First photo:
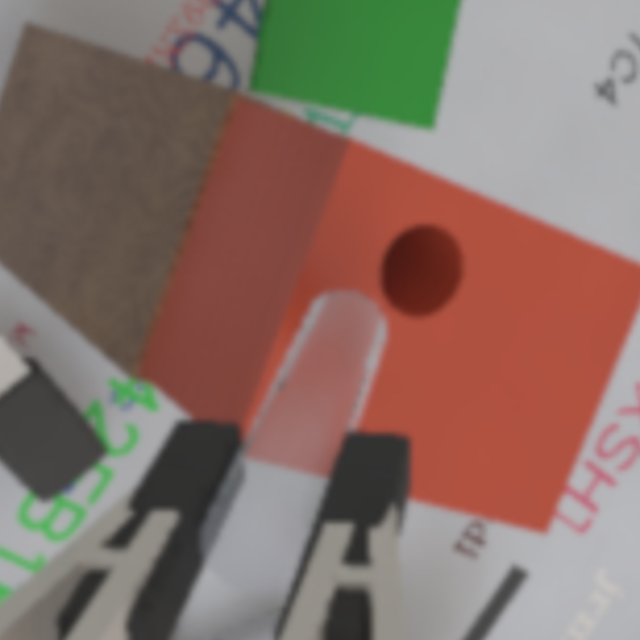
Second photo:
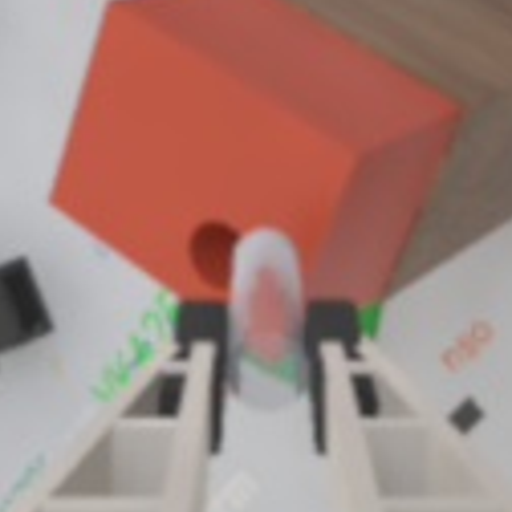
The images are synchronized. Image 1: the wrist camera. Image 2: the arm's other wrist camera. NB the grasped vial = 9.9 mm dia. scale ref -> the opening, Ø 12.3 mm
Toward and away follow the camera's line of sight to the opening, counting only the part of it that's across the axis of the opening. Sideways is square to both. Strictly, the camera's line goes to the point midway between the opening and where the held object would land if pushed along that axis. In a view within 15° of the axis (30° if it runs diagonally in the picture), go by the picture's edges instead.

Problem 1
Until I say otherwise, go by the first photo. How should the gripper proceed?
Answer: Tilt the grasped vial's rear end 21 deg toward the top of the picture and 28 deg further from the camera, pivoting on its tip. Move the grasped vial 10.4 mm toward the top of the picture and 10.0 mm further from the camera. Then push it straight in.
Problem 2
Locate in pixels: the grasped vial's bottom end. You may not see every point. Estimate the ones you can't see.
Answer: (347, 326)
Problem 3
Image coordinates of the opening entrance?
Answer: (422, 271)
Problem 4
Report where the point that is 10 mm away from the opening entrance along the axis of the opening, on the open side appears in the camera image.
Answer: (461, 289)
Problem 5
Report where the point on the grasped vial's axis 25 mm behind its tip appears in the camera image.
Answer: (312, 410)
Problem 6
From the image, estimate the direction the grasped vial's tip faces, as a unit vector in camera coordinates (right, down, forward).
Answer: [0.04, -0.46, 0.89]
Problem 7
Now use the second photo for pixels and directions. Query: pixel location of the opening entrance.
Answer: (218, 255)
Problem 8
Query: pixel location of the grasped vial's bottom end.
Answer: (265, 258)
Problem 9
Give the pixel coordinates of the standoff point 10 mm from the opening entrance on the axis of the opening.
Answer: (182, 273)
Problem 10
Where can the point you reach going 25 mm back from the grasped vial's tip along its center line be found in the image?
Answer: (266, 303)
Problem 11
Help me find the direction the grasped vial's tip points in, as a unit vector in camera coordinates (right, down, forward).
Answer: [0.00, -0.17, 0.98]
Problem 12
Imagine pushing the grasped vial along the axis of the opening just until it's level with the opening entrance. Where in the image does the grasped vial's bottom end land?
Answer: (288, 246)
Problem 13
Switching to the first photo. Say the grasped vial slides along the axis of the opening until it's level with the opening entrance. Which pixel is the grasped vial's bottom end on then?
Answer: (324, 313)
